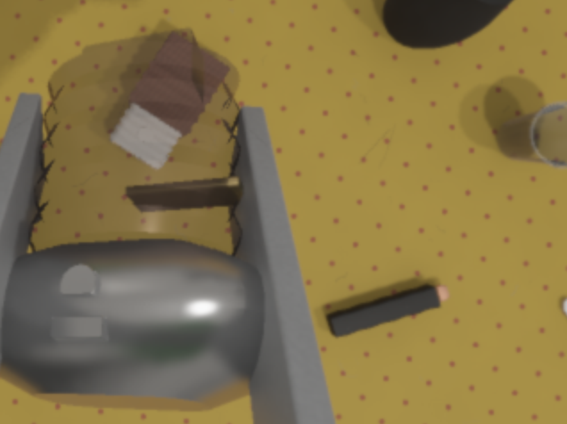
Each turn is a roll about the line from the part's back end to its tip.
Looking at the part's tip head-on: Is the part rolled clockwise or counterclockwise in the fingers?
Clockwise
